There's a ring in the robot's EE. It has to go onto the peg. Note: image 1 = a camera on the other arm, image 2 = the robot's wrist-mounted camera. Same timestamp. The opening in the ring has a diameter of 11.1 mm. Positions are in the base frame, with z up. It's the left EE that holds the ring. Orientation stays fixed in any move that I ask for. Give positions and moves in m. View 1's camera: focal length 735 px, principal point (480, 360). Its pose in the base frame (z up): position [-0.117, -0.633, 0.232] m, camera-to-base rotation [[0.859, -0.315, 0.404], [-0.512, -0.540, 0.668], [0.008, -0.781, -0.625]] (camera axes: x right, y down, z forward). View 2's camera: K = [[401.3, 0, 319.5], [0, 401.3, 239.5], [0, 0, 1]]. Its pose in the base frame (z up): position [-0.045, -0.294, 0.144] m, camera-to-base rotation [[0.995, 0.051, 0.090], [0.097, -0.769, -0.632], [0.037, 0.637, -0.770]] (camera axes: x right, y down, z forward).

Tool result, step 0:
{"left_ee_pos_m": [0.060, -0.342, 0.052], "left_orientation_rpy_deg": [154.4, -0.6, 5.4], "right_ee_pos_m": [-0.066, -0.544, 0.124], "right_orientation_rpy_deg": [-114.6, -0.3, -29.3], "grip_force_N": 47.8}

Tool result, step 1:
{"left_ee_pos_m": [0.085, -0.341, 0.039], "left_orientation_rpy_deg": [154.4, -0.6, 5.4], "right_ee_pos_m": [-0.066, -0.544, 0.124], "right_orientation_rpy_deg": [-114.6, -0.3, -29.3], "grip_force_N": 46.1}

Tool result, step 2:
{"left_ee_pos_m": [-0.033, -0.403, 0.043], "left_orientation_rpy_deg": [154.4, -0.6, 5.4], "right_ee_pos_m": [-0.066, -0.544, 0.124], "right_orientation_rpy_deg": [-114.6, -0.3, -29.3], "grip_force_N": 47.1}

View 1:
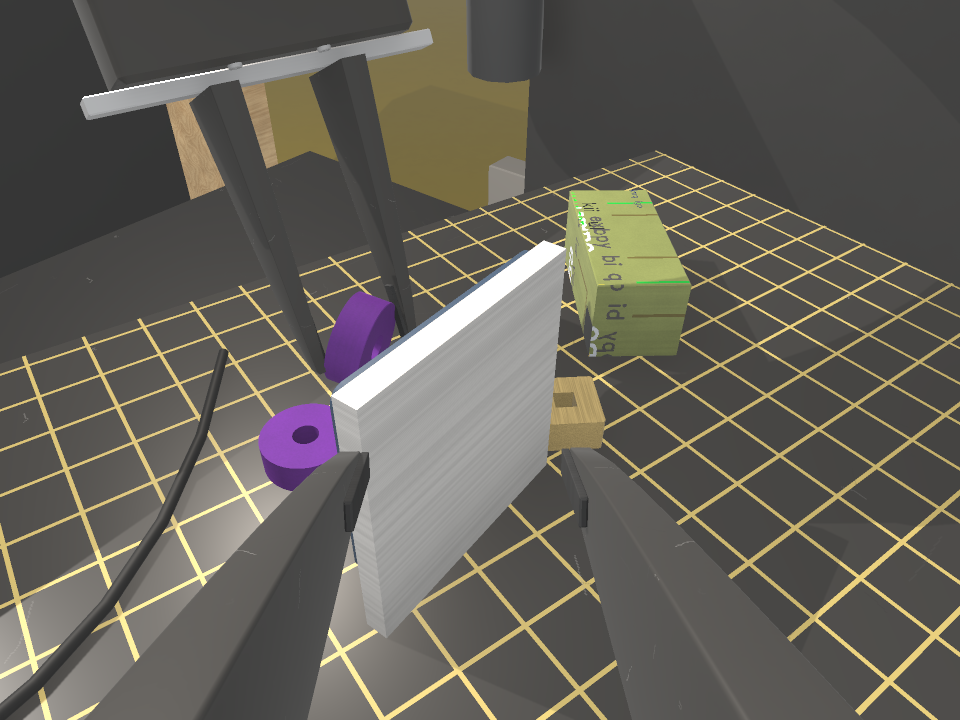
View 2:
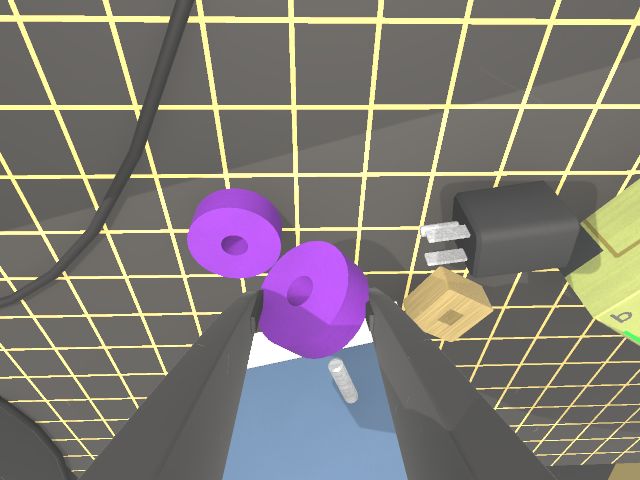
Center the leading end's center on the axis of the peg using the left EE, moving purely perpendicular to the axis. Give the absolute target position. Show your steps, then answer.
Now at [-0.033, -0.403, 0.043]
Move by [-0.004, -0.001, 0.005]
x: -0.033 - 0.004 = -0.037
y: -0.403 - 0.001 = -0.404
z: 0.043 + 0.005 = 0.048
Answer: [-0.037, -0.404, 0.048]
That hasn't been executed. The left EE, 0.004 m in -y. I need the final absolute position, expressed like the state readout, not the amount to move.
[-0.033, -0.407, 0.043]
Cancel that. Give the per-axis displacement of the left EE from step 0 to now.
[-0.093, -0.061, -0.009]
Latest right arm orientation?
[-114.6, -0.3, -29.3]
